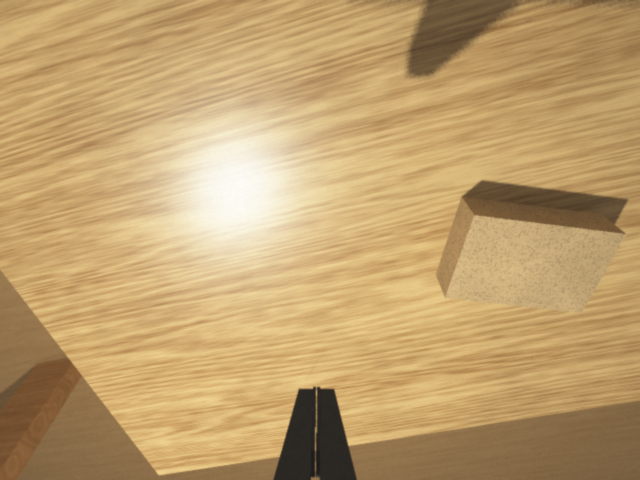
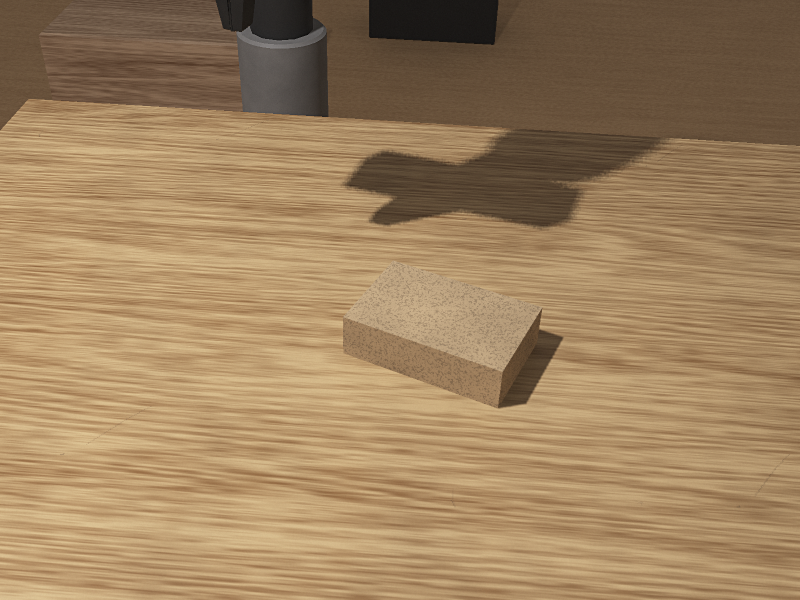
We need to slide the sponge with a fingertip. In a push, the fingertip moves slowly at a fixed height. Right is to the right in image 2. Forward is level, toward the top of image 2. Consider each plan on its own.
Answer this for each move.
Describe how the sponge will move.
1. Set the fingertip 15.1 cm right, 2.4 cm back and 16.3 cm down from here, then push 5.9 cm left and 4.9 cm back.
It slides, and turns counterclockwise by about 40° (seen from above).
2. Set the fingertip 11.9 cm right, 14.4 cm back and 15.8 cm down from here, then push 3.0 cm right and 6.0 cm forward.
It slides, and turns counterclockwise by about 35° (seen from above).
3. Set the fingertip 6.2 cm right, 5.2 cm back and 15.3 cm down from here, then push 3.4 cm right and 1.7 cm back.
It slides along with almost no turn.
